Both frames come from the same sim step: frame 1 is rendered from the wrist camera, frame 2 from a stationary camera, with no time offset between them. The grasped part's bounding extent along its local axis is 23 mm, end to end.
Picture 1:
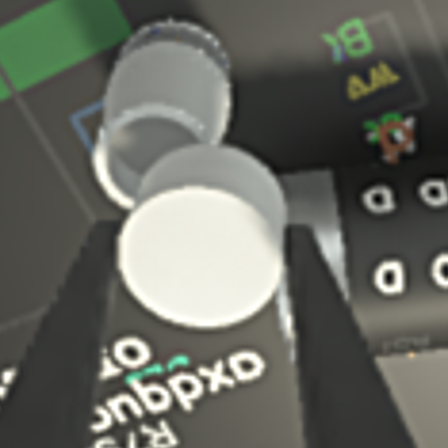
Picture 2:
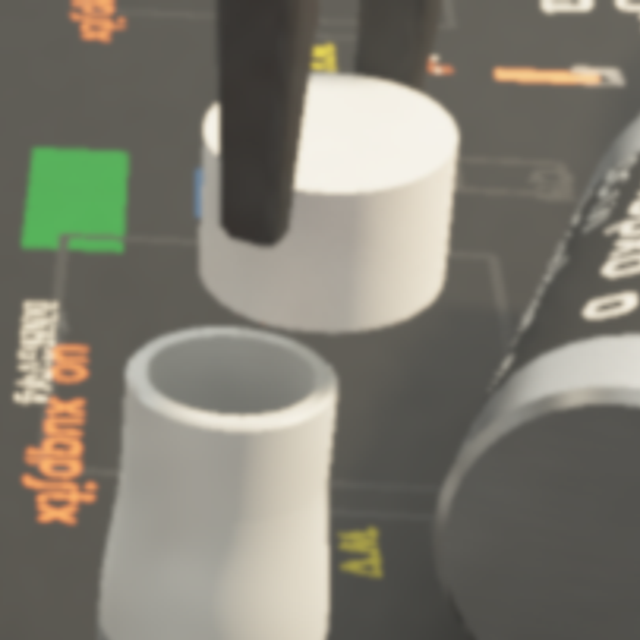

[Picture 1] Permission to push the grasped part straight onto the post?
Not yet. Swing the grasped part's rear end 4 degrees to the right, pivoting on its leading end. Shift the grasped part 15.5 mm to the left and 5.0 mm nearer to the camera. Then slide it straight on.

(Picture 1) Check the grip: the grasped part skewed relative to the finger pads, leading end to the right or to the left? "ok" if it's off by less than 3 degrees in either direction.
Right

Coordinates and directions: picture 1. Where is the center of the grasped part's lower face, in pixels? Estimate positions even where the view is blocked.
(210, 211)

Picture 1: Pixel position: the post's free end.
(155, 162)

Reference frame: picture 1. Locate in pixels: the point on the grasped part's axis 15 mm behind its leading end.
(203, 241)

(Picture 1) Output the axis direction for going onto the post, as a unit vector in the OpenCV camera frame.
[0.06, -0.51, 0.86]

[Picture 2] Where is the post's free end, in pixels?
(231, 374)

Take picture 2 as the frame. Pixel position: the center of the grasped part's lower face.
(320, 270)

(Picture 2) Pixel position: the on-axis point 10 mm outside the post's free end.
(236, 315)

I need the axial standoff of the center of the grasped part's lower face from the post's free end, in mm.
13.3

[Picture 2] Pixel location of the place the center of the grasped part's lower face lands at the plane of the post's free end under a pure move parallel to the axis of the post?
(313, 348)

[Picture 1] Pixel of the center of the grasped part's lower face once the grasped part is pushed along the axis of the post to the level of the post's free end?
(212, 186)

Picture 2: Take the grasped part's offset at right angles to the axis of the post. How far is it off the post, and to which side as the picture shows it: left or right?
12.1 mm to the right
